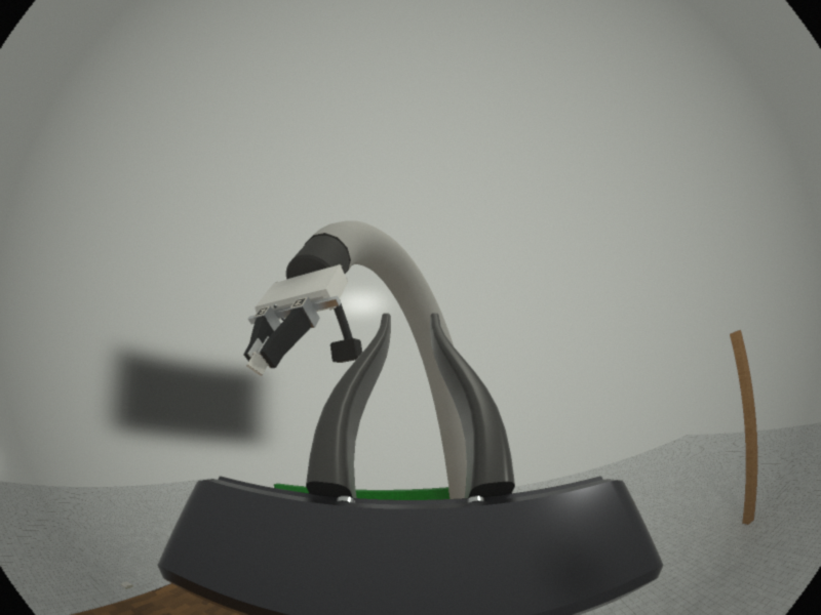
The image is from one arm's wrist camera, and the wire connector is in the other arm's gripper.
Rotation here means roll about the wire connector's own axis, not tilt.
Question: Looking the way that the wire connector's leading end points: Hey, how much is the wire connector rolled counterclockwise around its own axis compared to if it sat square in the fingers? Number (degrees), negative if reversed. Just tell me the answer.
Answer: -32
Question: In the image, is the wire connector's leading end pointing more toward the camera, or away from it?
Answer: Toward
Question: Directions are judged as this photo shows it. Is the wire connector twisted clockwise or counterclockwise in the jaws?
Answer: Counterclockwise
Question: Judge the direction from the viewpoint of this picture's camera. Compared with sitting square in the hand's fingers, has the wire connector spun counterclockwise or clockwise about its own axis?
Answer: Counterclockwise
